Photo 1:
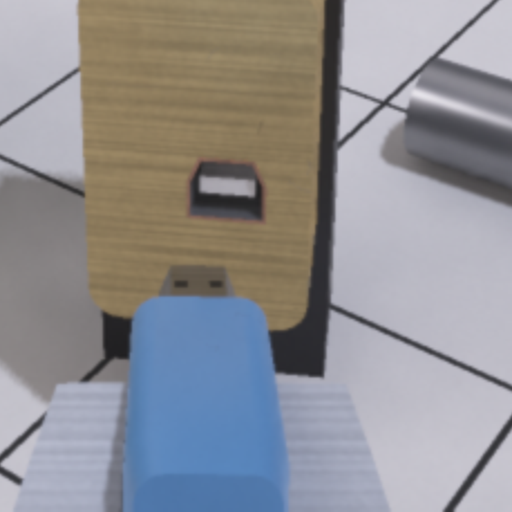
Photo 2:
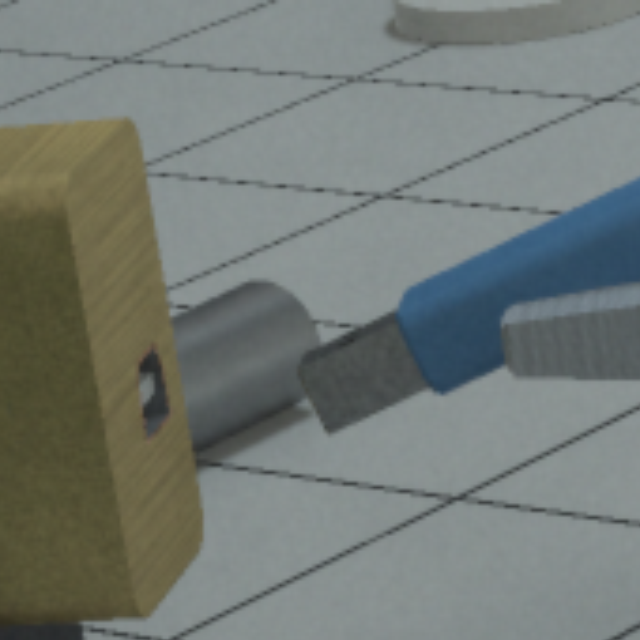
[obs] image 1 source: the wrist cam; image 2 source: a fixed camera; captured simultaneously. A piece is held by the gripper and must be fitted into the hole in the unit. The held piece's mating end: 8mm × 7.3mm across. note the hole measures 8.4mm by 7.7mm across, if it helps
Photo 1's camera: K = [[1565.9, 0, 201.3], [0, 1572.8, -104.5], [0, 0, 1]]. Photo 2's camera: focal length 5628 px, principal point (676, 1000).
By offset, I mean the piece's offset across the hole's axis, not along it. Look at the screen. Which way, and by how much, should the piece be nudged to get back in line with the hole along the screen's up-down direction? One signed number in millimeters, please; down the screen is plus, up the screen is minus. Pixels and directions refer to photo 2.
-1.3 mm
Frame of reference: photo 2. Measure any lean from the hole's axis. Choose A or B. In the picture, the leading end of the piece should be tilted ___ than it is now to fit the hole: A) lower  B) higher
B
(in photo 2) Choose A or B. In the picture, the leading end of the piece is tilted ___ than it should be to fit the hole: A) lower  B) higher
A
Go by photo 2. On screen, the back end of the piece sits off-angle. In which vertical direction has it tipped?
Up
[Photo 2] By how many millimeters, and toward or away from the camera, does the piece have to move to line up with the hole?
0.7 mm away from the camera.
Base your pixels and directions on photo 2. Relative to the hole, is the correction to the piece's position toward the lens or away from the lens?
Away from the lens
